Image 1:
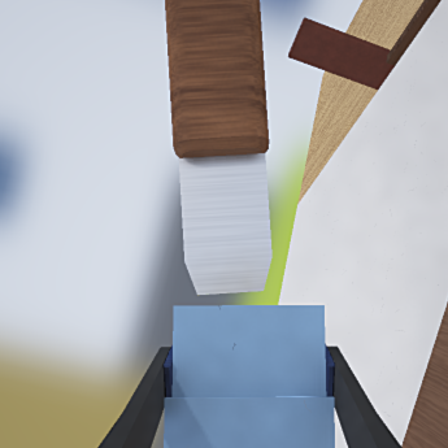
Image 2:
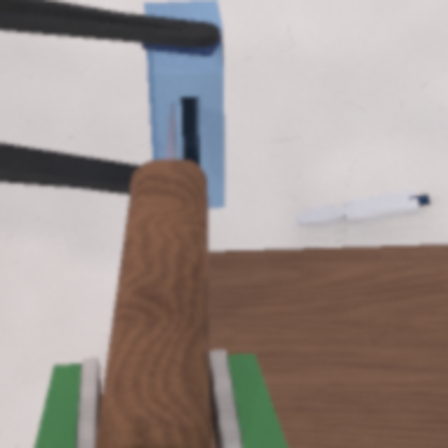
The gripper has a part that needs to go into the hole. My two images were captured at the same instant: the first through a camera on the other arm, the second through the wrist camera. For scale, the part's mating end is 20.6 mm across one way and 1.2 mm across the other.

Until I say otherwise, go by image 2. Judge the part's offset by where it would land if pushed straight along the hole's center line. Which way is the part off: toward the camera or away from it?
Toward the camera, 4.5 mm.
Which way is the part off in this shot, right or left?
It's off to the left.
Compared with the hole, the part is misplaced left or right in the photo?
Left
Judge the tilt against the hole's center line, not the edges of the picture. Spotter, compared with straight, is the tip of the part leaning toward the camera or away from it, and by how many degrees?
Away from the camera, 4°
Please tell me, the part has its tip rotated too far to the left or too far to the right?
Too far to the right.
